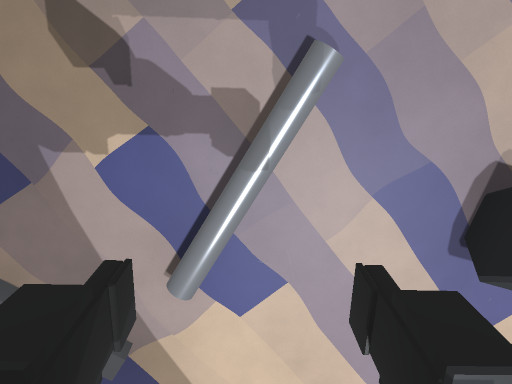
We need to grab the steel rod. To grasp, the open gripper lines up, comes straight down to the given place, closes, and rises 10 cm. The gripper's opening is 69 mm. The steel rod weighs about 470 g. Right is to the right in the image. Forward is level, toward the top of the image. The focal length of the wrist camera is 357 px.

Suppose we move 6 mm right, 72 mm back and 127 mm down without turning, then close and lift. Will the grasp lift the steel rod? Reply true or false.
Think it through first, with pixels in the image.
Open fingertips: (208, 281) and (304, 282)
Their height above the table: 5 mm
Way in: a finger hits the steel rod at (194, 279).
Answer: false

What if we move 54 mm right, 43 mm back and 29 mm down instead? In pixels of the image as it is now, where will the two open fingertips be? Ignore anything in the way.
(292, 339) and (449, 341)

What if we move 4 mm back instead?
(135, 299) and (350, 302)

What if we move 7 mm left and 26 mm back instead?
(122, 358) and (326, 360)
